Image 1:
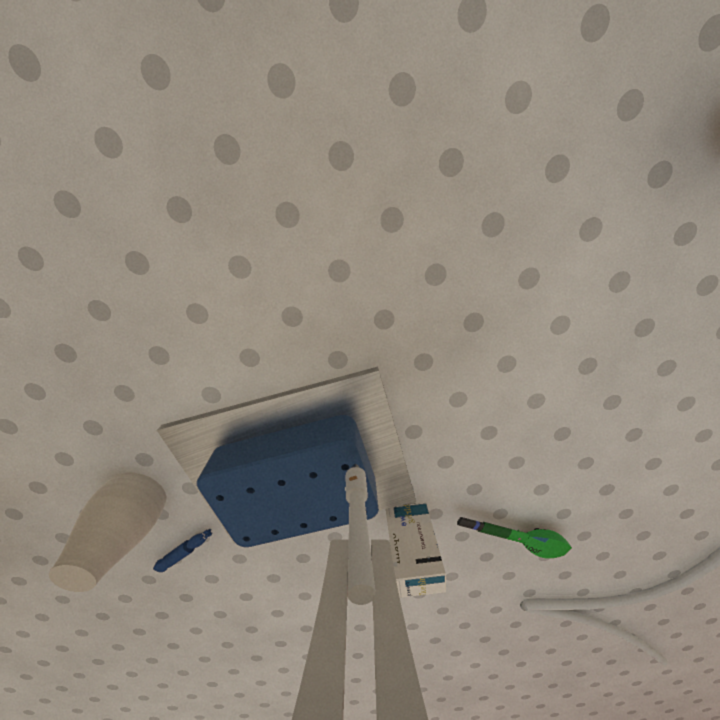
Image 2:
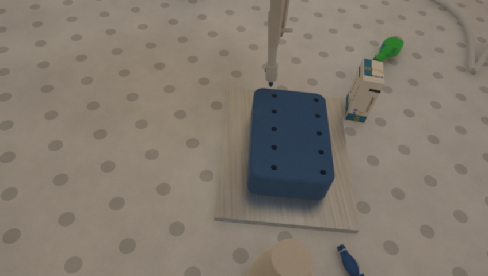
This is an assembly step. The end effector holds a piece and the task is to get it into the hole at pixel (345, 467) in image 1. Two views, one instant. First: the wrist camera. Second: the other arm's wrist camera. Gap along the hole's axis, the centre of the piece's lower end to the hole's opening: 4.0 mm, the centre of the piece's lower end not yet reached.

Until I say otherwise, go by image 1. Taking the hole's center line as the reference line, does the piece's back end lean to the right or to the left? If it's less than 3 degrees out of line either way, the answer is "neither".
neither

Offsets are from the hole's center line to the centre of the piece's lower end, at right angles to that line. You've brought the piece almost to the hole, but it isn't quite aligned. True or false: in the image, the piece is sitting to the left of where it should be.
False

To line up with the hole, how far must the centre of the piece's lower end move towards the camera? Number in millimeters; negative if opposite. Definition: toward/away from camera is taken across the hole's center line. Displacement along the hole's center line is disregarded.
-4.9

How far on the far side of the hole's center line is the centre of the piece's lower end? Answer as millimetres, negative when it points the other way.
-4.9

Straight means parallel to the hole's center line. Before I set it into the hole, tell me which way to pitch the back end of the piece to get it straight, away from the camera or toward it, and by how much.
Away from the camera by 6.5°
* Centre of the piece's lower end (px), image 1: (355, 465)
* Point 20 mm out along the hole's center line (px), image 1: (344, 501)
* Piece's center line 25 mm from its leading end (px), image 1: (357, 505)
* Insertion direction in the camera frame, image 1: [-0.04, -0.41, 0.91]
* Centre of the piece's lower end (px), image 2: (270, 86)
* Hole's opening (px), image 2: (274, 95)
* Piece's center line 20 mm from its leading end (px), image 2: (271, 64)
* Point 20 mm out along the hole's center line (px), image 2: (278, 75)
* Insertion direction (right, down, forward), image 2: [-0.09, 0.62, 0.78]
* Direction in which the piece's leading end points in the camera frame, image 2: [0.02, 0.66, 0.75]
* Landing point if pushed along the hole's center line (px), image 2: (269, 89)
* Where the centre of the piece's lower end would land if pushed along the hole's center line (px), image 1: (354, 459)

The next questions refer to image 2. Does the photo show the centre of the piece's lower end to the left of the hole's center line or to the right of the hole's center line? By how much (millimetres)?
Left, 4.2 mm

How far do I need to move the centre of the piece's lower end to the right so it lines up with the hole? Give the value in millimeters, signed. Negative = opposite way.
4.2
